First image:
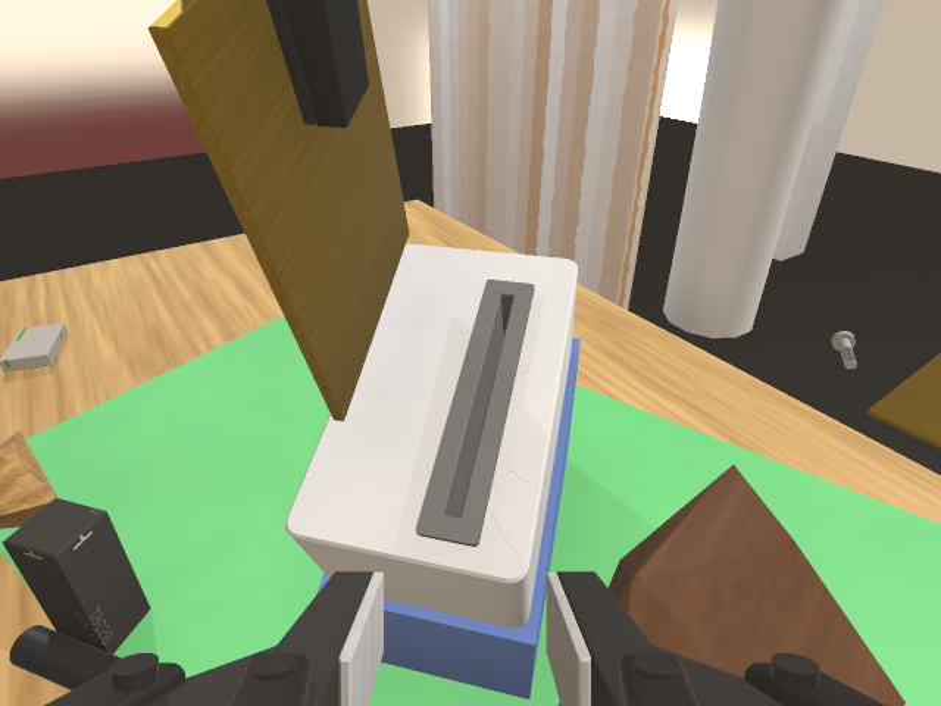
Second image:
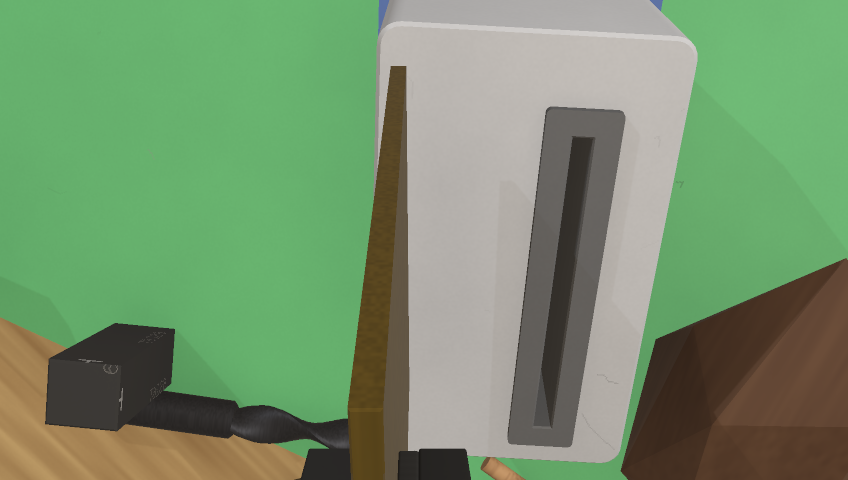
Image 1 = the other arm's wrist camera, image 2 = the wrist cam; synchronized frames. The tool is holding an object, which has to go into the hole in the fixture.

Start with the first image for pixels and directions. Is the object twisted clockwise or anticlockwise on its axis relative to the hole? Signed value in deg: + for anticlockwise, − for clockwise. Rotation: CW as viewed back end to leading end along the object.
3

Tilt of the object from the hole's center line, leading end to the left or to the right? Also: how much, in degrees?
1° left

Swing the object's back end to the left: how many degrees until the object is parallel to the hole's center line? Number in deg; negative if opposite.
1

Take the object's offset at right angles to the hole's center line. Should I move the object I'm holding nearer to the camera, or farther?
I should move it nearer.

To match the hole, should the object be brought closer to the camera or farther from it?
Closer

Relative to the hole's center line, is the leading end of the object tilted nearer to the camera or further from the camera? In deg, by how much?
1° further

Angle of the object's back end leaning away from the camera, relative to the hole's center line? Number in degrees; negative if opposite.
-1

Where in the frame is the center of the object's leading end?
(376, 316)

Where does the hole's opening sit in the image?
(483, 391)

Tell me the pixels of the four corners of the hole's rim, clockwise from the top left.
(501, 293), (513, 295), (459, 517), (443, 514)

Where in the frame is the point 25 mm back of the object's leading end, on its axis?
(358, 251)

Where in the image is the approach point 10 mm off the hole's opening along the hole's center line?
(480, 369)

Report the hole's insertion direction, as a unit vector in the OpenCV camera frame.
[0.09, 0.60, 0.79]

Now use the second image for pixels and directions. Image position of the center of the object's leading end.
(400, 240)

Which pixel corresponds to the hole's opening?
(560, 296)

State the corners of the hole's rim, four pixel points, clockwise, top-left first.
(572, 138), (593, 139), (550, 427), (533, 426)

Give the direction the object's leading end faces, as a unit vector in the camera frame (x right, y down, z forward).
[0.00, -0.46, 0.89]

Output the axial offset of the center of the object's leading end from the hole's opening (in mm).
7.4

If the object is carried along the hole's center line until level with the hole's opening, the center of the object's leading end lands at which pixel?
(402, 223)

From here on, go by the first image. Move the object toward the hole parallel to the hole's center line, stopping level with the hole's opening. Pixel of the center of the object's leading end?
(381, 332)

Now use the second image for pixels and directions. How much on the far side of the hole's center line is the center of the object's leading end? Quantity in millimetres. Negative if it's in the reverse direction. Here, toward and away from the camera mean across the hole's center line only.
-19.7

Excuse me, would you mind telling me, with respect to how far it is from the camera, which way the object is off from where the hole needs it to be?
Too near the camera
